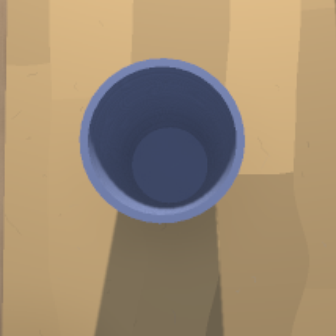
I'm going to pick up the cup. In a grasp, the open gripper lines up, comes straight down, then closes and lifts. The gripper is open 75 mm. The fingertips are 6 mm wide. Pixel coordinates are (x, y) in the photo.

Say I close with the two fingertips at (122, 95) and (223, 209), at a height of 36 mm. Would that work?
Yes
